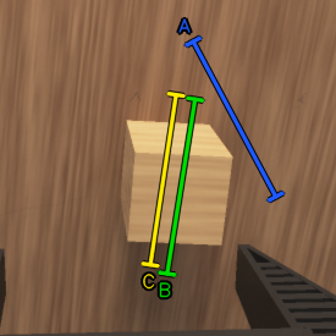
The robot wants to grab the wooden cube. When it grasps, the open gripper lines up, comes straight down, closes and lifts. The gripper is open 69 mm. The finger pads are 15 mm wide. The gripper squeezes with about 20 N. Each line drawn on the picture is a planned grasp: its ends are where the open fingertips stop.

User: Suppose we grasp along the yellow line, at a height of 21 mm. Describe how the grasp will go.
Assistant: It's held firmly, and lifts cleanly.
